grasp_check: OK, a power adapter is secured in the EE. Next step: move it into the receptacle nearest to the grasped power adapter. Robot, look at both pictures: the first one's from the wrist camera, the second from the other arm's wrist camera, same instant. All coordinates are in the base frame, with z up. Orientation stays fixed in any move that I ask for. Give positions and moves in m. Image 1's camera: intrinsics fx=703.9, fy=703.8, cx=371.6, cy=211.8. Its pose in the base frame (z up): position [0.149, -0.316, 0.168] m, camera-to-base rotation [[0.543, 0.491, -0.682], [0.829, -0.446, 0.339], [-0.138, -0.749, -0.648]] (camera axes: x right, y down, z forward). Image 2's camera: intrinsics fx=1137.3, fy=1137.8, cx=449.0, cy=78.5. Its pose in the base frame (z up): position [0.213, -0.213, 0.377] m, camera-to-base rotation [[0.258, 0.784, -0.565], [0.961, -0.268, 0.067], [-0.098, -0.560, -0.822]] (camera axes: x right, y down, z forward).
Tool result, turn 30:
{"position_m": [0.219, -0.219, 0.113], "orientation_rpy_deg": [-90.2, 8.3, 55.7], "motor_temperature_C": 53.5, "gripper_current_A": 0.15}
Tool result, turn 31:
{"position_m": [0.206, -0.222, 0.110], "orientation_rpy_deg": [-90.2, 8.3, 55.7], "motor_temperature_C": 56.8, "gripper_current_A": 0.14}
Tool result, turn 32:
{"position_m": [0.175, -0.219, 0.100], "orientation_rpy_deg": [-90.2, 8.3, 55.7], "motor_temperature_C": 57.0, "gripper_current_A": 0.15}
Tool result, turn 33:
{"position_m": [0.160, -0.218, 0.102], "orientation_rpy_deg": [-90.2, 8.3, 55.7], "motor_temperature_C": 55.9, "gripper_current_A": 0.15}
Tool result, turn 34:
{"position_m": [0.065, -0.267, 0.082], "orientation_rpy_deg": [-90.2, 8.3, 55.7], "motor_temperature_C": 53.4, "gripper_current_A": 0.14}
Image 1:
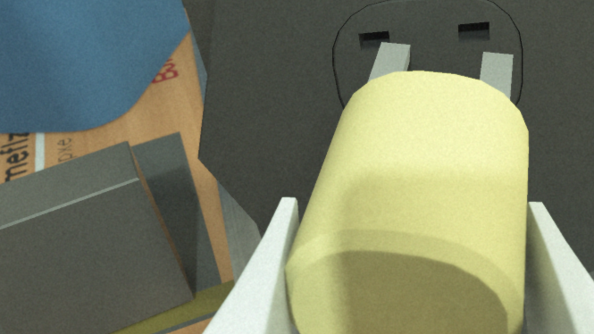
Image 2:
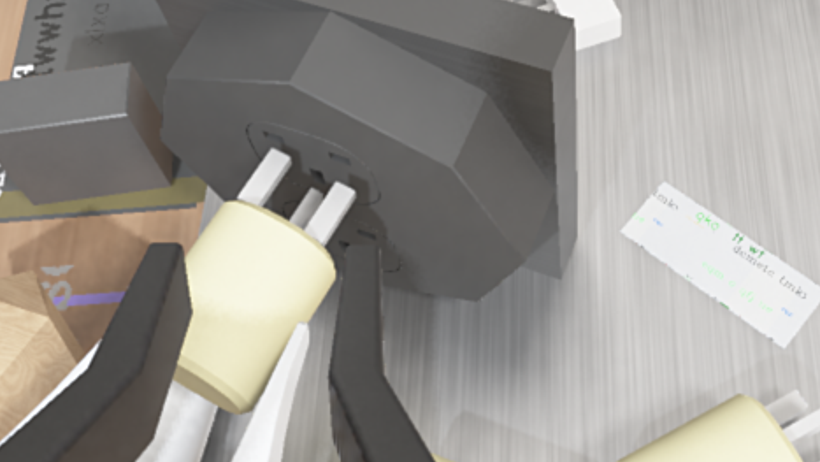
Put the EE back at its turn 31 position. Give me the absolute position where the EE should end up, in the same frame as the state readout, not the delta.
[0.206, -0.222, 0.110]
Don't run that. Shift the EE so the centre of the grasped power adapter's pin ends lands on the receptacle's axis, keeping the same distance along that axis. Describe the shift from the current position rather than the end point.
[-0.002, -0.003, 0.002]
